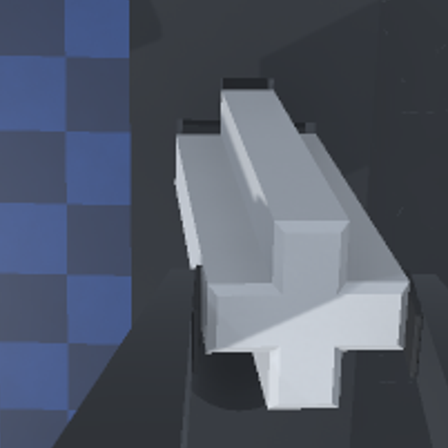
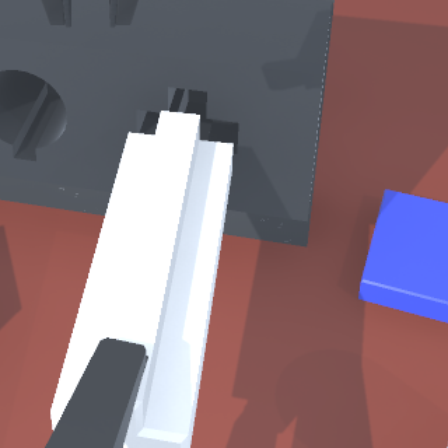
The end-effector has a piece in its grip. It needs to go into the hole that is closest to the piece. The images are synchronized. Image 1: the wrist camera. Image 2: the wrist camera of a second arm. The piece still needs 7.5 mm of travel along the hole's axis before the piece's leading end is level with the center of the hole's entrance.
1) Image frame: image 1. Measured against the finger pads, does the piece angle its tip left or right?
left
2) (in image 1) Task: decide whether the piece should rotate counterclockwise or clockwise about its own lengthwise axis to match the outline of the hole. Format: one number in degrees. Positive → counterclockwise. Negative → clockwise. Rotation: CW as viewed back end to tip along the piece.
0
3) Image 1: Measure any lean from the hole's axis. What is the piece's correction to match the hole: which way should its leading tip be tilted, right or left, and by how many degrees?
Right, 6 degrees
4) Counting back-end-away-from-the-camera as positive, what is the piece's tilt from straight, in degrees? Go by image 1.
-2 degrees
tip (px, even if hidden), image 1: (244, 157)
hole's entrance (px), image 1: (245, 146)
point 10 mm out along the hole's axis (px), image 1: (245, 161)
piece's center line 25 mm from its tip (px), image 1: (259, 195)
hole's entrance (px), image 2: (186, 131)
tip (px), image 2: (181, 148)
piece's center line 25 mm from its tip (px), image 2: (165, 221)
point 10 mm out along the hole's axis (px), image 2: (179, 155)
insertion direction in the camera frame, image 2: [0.25, -0.50, 0.83]
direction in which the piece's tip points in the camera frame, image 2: [0.21, -0.59, 0.78]
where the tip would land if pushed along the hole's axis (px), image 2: (186, 131)
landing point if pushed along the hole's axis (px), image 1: (244, 146)
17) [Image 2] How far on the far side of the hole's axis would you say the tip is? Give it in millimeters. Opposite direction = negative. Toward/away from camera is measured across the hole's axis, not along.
0
